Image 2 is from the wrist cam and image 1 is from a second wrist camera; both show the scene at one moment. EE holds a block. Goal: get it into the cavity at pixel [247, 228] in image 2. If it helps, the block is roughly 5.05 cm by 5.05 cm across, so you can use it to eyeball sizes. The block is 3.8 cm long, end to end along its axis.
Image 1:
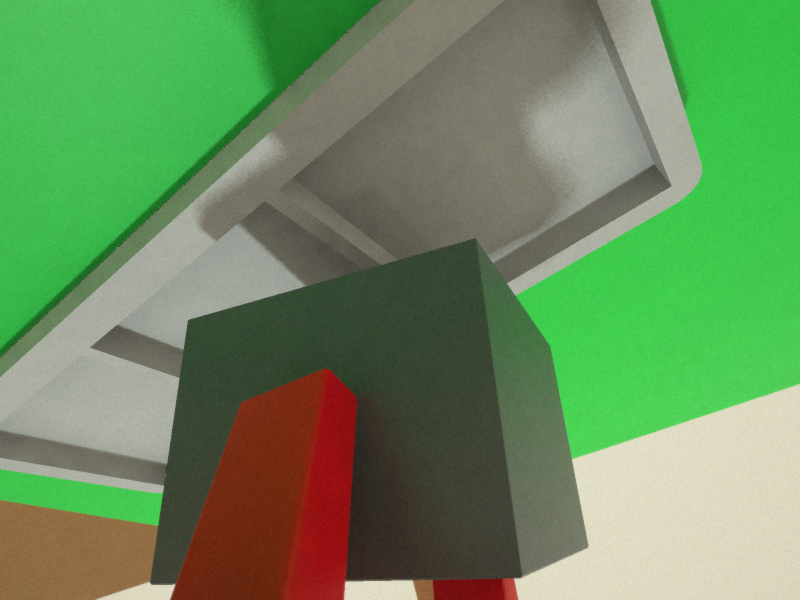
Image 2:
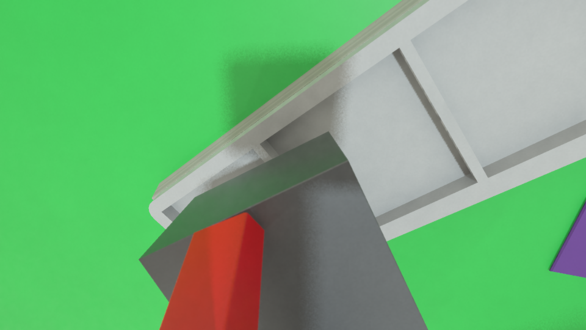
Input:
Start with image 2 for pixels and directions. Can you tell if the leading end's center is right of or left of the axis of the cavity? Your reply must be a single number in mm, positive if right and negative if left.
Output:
17
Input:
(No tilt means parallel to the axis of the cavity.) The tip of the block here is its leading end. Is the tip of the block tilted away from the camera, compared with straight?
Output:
Yes
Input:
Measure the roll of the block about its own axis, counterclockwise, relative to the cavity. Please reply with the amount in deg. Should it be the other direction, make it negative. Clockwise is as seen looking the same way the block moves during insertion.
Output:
-10
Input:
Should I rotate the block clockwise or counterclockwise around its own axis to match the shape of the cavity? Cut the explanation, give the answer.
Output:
Counterclockwise
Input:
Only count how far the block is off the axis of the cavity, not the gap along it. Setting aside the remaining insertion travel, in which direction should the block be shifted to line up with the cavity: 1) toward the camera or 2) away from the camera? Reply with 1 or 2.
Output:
2
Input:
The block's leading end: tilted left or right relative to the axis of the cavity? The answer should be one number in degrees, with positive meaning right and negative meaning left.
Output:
-3
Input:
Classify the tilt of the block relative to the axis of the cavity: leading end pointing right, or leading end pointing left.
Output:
Left
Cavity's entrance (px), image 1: (493, 187)
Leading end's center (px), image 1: (391, 333)
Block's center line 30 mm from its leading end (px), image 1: (398, 505)
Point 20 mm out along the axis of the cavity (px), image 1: (529, 263)
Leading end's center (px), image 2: (293, 227)
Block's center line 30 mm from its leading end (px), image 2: (292, 280)
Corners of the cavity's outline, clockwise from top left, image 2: (161, 211), (252, 148), (336, 245), (243, 287)
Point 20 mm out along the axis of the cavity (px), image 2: (233, 263)
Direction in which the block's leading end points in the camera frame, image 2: [0.01, -0.26, 0.97]
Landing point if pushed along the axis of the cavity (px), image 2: (299, 198)
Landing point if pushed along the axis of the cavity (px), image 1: (377, 268)
